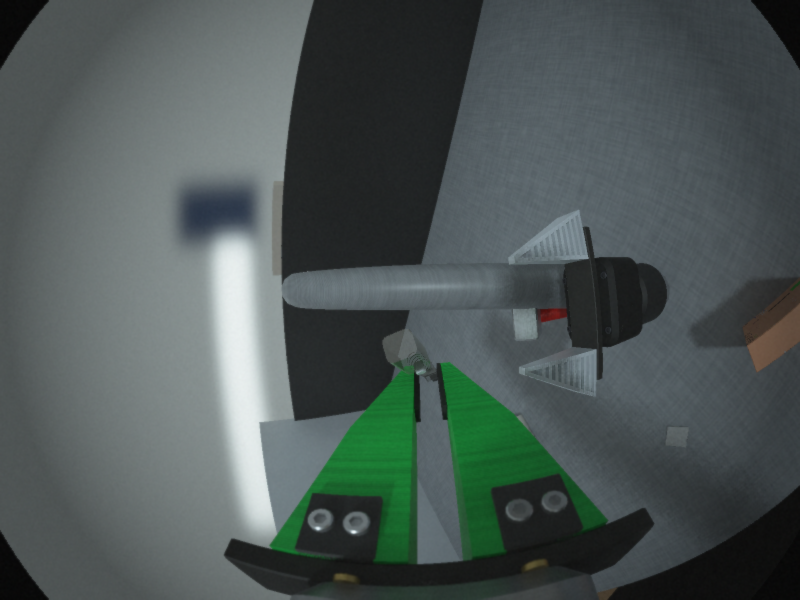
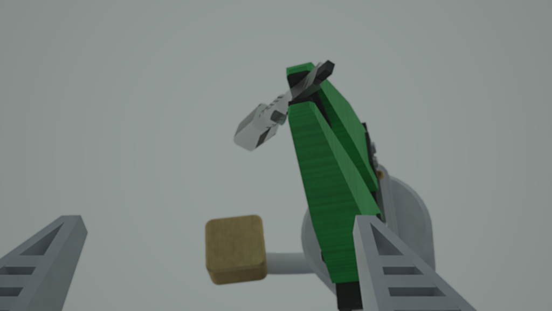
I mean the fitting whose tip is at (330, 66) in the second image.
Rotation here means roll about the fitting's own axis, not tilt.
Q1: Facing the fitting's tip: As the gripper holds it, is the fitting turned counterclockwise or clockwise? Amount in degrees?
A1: 14 degrees clockwise
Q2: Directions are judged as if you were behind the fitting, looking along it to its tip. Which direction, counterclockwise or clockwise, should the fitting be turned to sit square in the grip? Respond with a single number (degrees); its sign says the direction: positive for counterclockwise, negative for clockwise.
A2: -14
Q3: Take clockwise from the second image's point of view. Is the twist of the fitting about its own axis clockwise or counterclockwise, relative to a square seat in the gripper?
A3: Clockwise
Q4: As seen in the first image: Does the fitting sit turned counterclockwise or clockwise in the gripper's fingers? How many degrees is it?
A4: 14 degrees counterclockwise
